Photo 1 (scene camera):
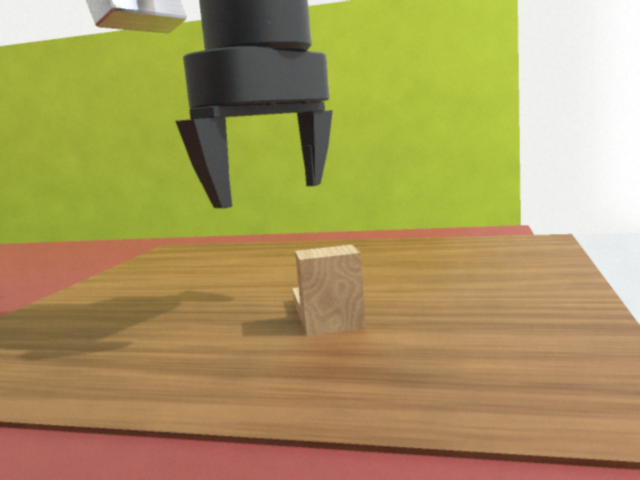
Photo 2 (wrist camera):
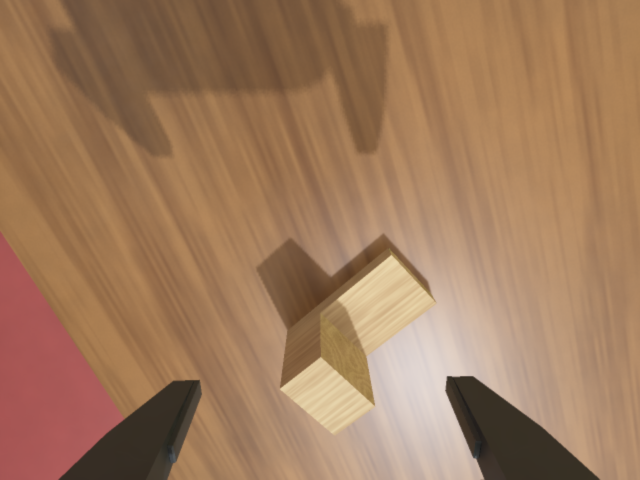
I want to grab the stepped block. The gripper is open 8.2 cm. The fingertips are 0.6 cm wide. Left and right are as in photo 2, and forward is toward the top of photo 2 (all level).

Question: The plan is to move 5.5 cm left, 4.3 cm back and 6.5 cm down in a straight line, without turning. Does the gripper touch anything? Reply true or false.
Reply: true
